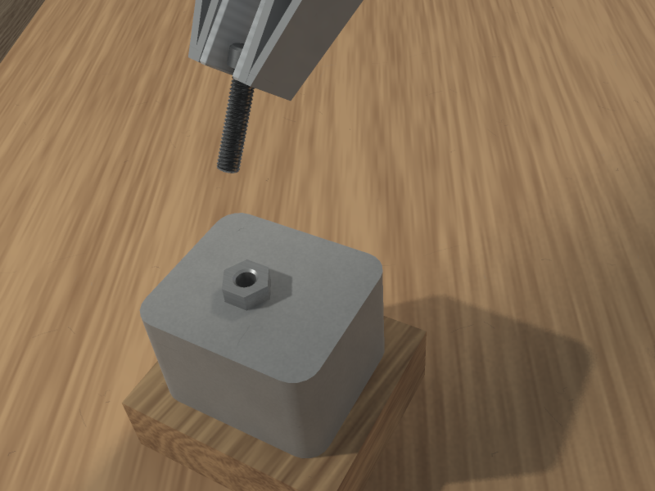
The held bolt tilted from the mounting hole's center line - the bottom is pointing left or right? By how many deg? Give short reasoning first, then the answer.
Bottom at (227, 169)
20 mm back along its center line: (241, 92)
If it were straight, that would be at (213, 101)
The difference has a component of 29.9 px right
At about 4.23 px/mm, that's 29.9 / 4.23 = 7.1 mm
Its back end leans asin(7.1 / 20) = 21° that way, so its bottom points left
Final answer: 21 degrees left
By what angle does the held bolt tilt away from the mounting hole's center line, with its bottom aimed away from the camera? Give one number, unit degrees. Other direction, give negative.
-16
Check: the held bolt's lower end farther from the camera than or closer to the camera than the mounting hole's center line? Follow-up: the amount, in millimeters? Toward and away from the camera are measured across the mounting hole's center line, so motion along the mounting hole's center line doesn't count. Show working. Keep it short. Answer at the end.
Bottom at (227, 169), mounting hole at (245, 278)
Gap along the axis ≈ 43.5 mm
Pushed straight in, it lands at (252, 285)
Its miss has a component of 9.1 px closer to the camera
Scale that way ≈ 2.42 px/mm
Offset = 9.1 / 2.42 = 3.8 mm
Final answer: 3.8 mm closer
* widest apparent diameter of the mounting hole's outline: 21 px
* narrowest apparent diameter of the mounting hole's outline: 15 px
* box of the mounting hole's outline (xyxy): [235, 270, 255, 285]
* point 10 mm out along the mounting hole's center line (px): (240, 254)
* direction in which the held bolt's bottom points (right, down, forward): [-0.22, 0.89, 0.40]
